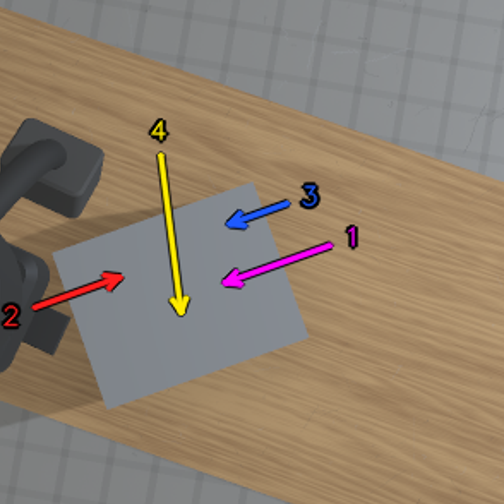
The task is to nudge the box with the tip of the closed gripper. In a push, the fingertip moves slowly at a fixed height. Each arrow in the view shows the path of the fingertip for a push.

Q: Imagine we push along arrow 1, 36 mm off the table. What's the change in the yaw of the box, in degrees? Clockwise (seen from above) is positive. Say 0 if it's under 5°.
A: 0
